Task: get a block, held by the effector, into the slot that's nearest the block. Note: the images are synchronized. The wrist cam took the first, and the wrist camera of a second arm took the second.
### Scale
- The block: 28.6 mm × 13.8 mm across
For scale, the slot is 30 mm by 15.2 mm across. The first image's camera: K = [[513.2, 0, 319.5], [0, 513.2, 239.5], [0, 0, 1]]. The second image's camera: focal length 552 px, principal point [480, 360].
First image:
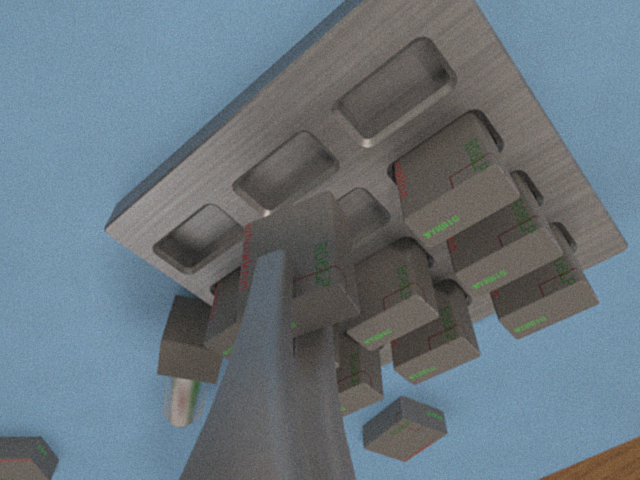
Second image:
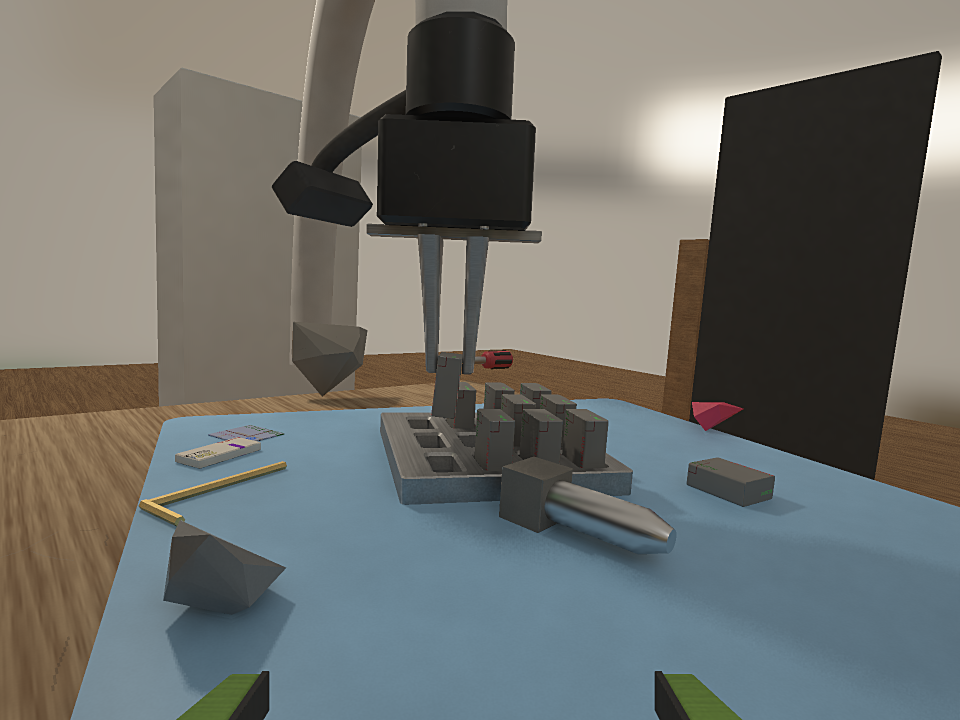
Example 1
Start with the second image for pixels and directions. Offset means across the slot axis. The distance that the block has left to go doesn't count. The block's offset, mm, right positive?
6.8 mm
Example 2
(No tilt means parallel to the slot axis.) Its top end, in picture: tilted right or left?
right
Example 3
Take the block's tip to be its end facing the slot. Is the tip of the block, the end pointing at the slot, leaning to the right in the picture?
No
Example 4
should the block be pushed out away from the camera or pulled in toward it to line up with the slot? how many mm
pulled in toward the camera, 1.0 mm
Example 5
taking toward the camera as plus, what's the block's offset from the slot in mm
-1.0 mm
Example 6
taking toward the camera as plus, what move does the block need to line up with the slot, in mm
+1.0 mm
